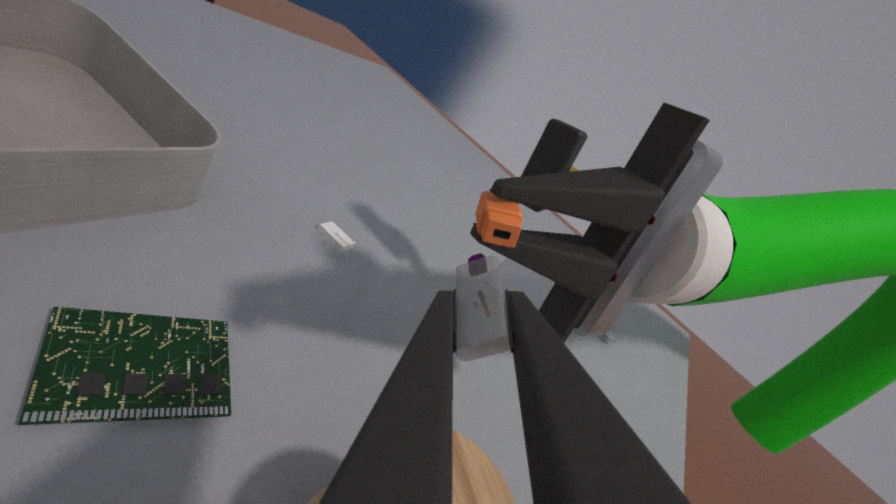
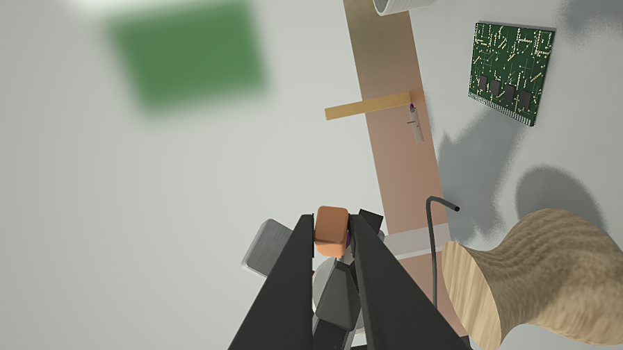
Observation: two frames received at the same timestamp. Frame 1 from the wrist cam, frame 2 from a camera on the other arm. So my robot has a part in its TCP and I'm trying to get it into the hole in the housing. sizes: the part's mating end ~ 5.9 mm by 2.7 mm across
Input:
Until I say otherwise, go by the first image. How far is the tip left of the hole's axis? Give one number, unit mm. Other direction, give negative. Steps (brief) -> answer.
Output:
Tip at (476, 256), hole at (501, 234)
Gap along the axis ≈ 9.8 mm
Pushed straight in, it lands at (475, 242)
Its miss has a component of 27.1 px left
Scale that way ≈ 2.73 px/mm
Offset = 27.1 / 2.73 = 9.9 mm
=> 9.9
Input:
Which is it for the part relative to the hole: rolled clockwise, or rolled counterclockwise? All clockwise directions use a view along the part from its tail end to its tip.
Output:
counterclockwise
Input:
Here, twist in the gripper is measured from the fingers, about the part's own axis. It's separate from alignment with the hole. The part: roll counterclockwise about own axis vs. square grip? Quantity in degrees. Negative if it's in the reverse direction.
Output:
20
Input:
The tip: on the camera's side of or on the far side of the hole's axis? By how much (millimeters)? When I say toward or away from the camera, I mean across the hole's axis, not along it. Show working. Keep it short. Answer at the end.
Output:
The first image: tip at (476, 256), hole at (501, 234)
The second image: tip at (347, 235), hole at (333, 243)
Let g be the gap along the axis, d the offset away from the first image's camera, and s the offset to the right in the first image
s ≈ -9.9 mm
In the first image it looks 5.7 mm out along the axis: 0.48 g + 0.88 d + 0.06 s = 5.7
In the second image it looks 7.4 mm across the axis (right is positive): 0.8 d - 0.6 s = 7.4
Solving: g = 9.8 mm, d = 1.8 mm
=> far side, 1.8 mm
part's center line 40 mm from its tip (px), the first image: (483, 332)
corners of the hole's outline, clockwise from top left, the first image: (494, 229), (511, 232), (508, 239), (492, 236)
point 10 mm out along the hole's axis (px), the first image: (504, 248)
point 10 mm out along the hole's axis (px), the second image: (334, 250)
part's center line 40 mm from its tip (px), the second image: (347, 258)
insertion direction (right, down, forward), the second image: [-0.10, -0.52, -0.85]
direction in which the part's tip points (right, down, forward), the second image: [-0.10, -0.52, -0.85]
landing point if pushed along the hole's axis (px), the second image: (347, 228)
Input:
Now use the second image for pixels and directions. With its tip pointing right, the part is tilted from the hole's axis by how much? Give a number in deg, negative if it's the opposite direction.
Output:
0
